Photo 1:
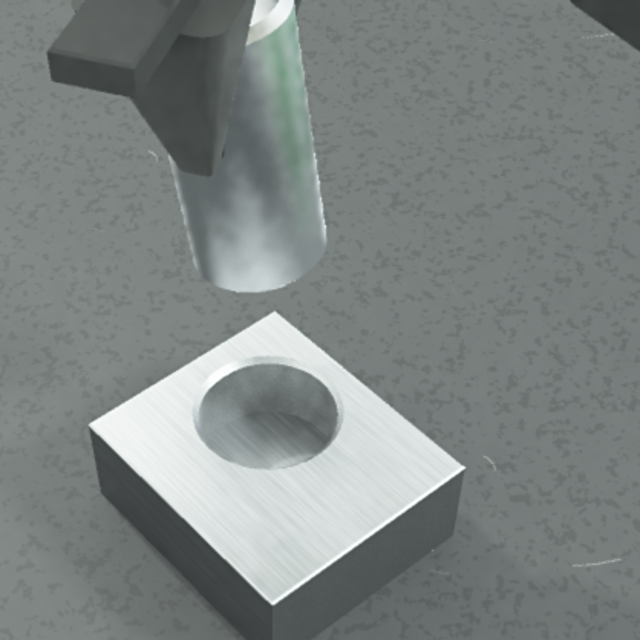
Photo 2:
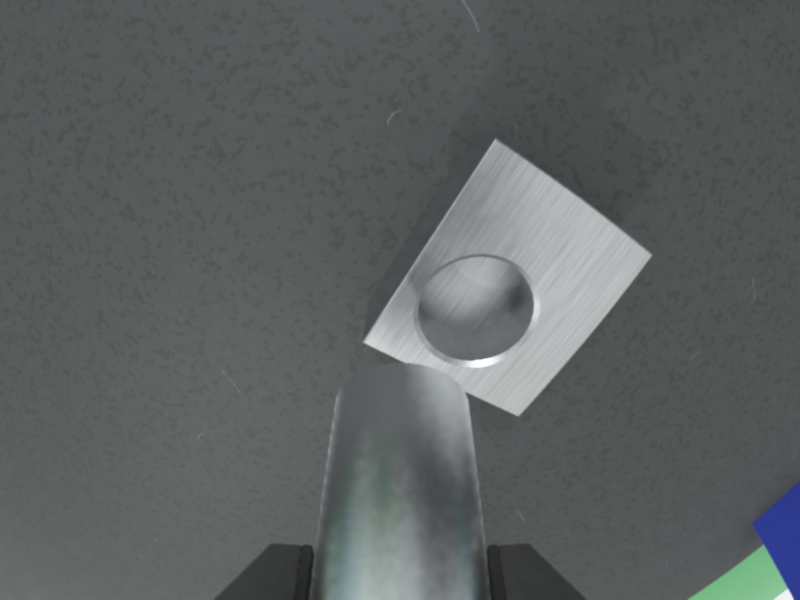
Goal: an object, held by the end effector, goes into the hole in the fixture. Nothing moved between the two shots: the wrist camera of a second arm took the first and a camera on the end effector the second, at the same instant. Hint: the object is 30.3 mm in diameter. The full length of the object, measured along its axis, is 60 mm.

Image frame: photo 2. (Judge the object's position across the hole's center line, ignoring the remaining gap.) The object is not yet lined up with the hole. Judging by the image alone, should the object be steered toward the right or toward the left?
Toward the right
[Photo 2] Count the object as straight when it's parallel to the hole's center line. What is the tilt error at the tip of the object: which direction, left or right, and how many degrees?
Right, 2°
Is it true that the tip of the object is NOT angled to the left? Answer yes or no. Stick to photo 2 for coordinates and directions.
yes
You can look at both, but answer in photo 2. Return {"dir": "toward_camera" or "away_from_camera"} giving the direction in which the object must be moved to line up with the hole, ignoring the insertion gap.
{"dir": "toward_camera"}
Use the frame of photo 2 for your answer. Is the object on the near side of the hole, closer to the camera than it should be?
No
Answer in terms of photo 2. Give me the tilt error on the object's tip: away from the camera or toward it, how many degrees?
Toward the camera, 8°
